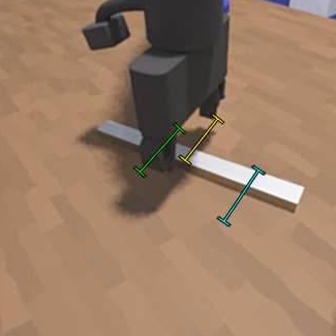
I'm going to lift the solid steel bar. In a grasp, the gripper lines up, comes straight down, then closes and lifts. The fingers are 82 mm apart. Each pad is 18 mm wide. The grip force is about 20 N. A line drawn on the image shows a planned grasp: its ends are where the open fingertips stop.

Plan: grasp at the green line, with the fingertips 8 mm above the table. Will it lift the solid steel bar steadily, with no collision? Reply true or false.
true
